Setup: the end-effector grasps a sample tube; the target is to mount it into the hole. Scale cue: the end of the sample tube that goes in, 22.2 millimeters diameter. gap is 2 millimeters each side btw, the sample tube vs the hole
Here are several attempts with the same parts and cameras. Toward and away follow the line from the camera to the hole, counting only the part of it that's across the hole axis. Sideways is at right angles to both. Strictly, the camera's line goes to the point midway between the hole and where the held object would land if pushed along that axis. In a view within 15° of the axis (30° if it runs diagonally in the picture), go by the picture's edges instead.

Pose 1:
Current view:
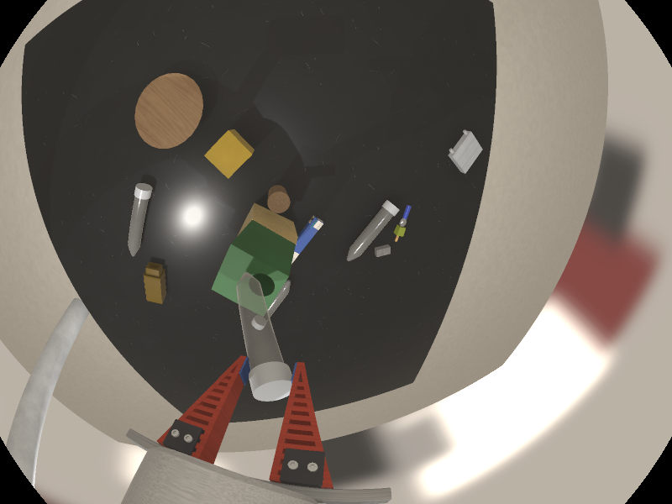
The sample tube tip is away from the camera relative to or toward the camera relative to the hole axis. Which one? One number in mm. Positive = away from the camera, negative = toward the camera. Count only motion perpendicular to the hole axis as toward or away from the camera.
-5.8
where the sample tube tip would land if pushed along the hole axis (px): (247, 272)

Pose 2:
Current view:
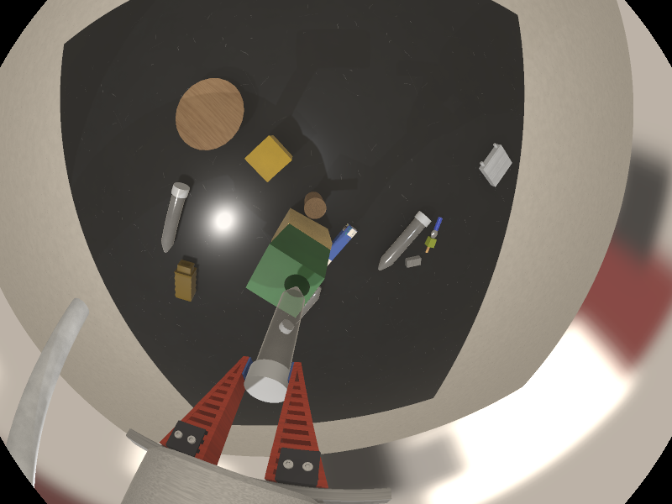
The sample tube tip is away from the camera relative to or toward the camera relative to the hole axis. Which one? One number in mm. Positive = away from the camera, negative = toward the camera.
0.9
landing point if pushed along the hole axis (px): (296, 287)

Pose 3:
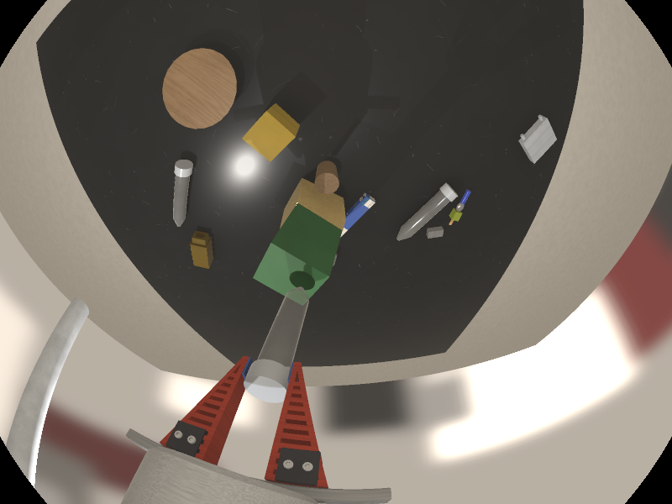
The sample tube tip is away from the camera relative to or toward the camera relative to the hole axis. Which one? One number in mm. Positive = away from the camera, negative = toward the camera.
5.0
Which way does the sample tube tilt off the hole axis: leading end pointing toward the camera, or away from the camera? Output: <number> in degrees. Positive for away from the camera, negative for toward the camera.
19
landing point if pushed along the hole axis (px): (302, 284)

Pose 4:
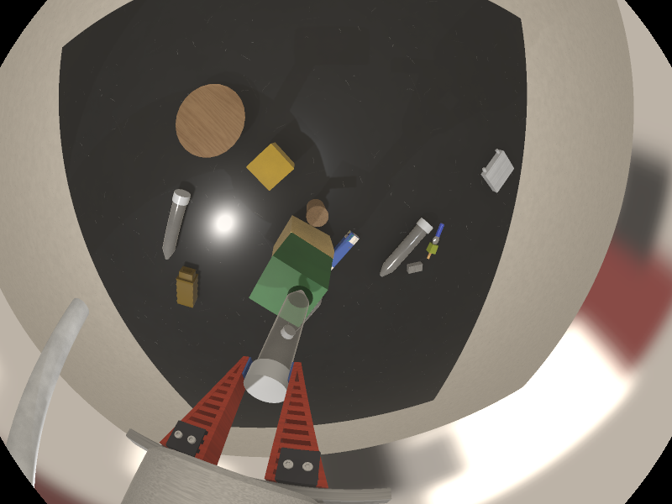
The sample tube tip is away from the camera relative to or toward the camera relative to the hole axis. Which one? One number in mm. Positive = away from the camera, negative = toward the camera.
-5.8
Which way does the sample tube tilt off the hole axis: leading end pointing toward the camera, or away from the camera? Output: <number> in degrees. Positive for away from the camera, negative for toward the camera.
2
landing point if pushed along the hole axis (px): (301, 292)

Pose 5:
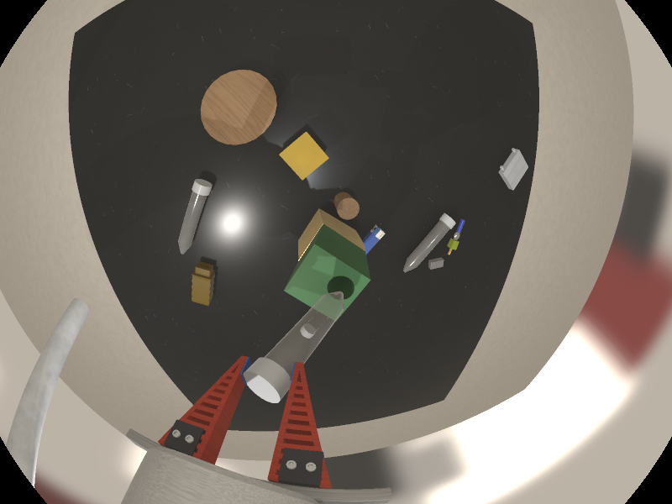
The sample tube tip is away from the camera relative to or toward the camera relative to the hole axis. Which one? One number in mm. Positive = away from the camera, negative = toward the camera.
3.3
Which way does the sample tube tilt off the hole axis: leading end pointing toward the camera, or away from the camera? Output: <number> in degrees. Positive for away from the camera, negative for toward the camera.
-2
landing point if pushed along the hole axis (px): (340, 291)
